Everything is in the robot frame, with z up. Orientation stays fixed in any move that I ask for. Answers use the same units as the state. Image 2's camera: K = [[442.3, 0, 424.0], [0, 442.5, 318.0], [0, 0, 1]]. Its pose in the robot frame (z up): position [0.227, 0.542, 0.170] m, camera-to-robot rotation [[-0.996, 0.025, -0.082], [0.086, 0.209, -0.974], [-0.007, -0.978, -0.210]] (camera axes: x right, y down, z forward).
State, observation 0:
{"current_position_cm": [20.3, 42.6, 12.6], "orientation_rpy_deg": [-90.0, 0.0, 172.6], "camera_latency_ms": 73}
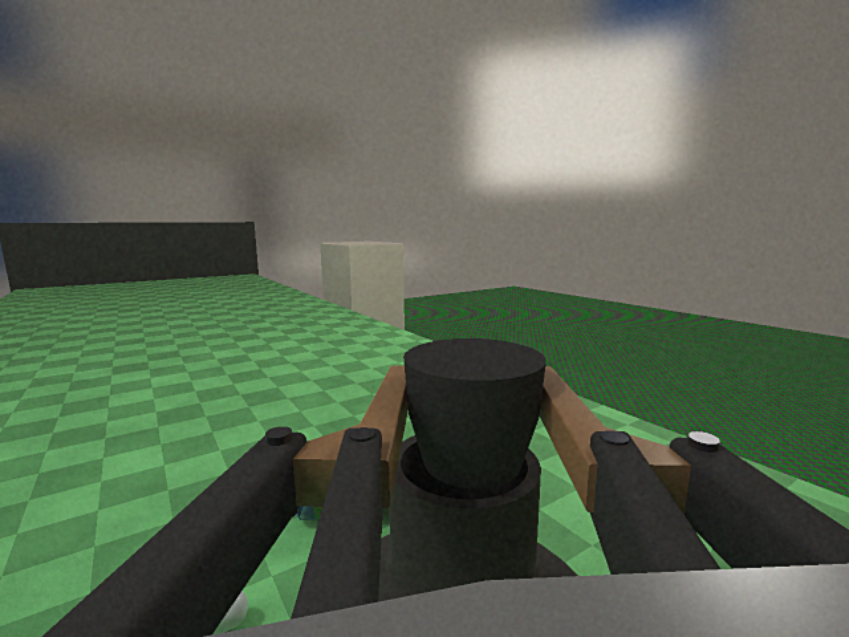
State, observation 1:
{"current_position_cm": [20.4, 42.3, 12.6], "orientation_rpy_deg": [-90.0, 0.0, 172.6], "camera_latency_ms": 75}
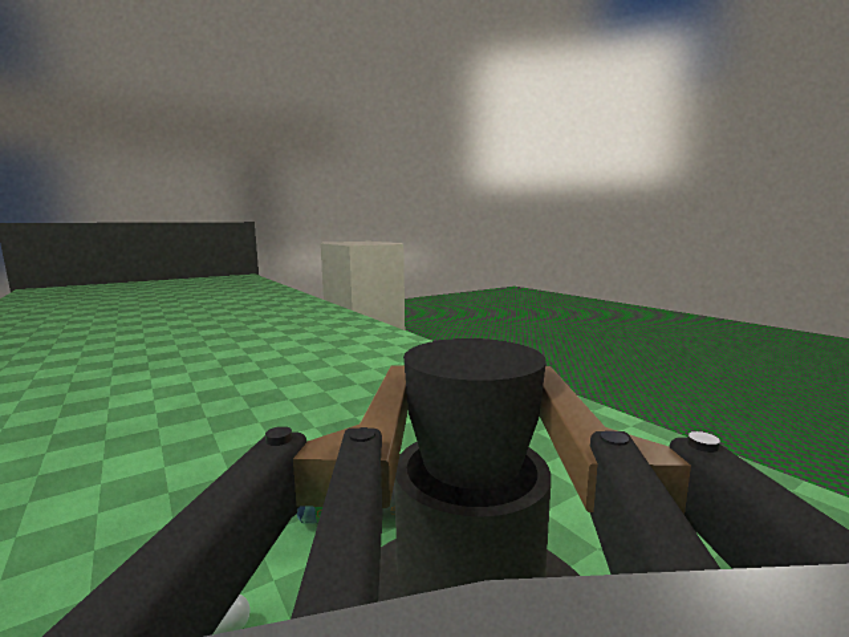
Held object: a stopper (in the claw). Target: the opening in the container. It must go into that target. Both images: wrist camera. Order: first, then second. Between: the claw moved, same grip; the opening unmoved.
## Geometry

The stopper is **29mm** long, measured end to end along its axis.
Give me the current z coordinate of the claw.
12.6 cm
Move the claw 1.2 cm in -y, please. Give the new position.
[20.4, 41.1, 12.6]
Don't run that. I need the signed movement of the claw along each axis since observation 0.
[0.1, -0.3, 0.0]
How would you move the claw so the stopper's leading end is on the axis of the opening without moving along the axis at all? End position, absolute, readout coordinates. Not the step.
[20.4, 42.3, 12.6]
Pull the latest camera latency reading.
75 ms
